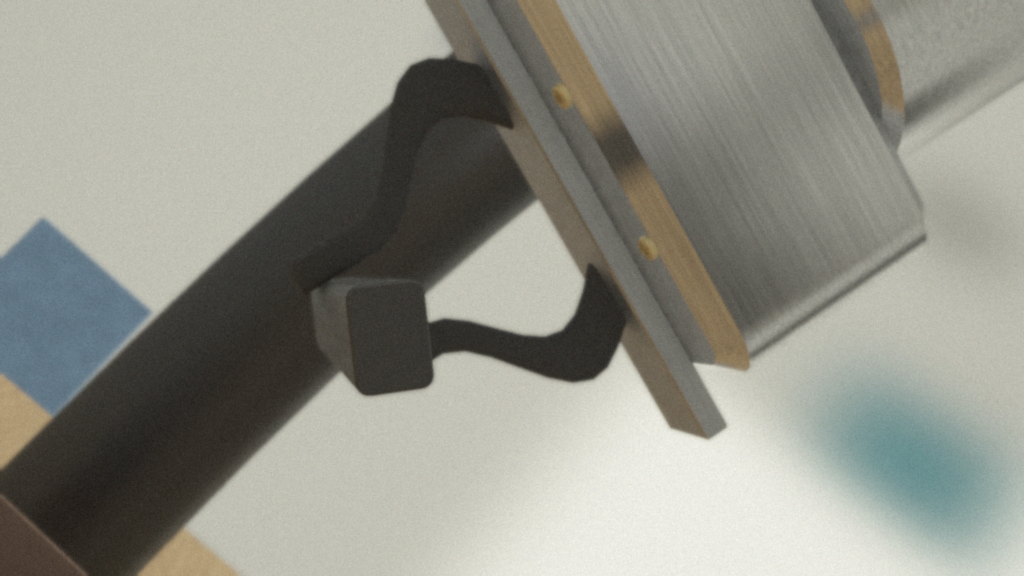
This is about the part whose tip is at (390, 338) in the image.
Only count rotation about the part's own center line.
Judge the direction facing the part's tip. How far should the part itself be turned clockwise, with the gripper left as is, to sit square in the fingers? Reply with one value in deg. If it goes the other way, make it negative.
-24.4

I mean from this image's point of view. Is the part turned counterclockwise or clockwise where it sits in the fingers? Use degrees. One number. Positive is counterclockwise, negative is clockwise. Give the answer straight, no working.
-24.4

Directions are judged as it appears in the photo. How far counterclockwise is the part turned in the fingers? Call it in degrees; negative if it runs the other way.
-24.4

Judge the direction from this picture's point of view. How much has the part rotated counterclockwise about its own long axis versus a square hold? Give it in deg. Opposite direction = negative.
-24.4
